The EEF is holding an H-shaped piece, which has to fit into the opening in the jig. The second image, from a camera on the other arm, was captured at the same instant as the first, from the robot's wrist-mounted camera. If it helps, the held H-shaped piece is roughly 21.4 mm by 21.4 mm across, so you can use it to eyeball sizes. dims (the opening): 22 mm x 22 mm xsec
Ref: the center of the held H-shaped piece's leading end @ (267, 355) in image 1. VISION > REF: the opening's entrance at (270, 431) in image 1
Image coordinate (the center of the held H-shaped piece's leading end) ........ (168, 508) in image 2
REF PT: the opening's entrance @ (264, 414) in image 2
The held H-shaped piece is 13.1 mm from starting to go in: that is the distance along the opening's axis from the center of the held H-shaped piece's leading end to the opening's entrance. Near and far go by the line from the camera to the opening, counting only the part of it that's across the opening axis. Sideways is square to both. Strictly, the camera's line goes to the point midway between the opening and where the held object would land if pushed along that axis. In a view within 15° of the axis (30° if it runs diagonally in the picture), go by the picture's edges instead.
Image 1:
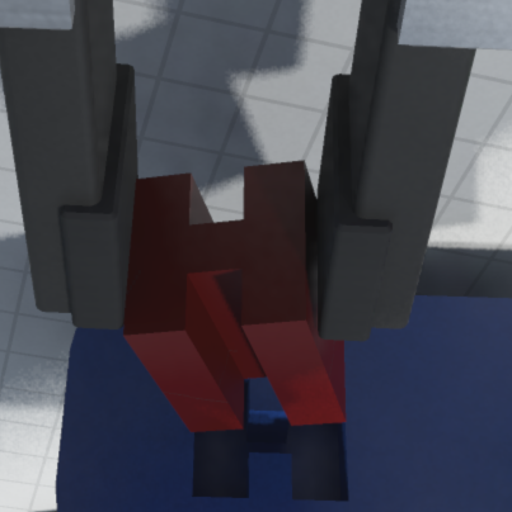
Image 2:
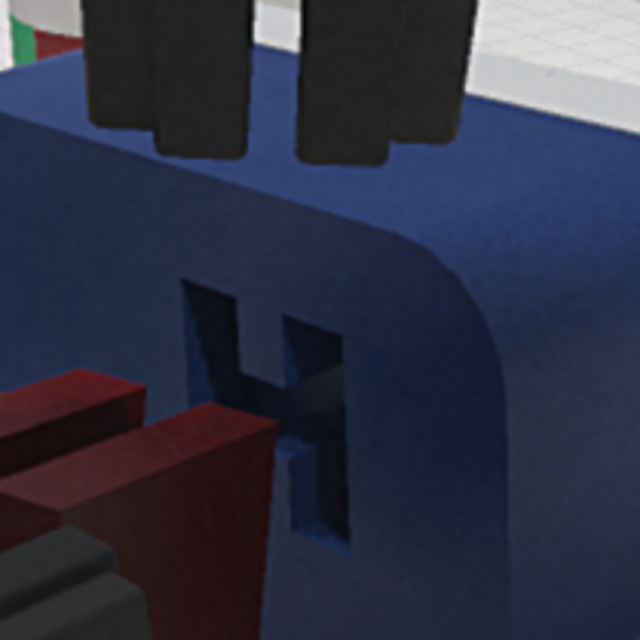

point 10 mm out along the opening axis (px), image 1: (274, 394)
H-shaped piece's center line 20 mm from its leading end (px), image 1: (236, 289)
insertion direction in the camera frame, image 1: [-0.02, 0.59, 0.80]
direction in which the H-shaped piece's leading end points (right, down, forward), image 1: [0.24, 0.44, 0.87]
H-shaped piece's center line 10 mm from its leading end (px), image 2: (102, 536)
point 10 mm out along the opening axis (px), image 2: (183, 449)
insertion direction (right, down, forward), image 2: [0.74, -0.23, 0.63]
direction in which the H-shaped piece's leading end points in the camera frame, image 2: [0.54, -0.11, 0.83]
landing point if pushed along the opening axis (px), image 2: (274, 461)
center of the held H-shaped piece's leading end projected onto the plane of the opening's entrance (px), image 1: (262, 405)
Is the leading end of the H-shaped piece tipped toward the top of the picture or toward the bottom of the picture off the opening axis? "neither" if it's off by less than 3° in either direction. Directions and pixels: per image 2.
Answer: neither
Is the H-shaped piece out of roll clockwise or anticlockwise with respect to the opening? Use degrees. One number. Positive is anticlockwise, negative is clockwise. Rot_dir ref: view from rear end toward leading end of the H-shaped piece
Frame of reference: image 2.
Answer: -1
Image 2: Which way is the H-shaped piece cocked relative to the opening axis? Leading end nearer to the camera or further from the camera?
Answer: further
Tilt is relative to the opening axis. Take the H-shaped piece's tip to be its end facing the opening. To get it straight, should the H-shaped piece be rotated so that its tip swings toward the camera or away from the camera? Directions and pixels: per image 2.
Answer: Toward the camera
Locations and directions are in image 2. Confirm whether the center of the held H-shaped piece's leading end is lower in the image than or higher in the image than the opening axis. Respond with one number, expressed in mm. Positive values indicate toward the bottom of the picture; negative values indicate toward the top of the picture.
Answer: 4.4
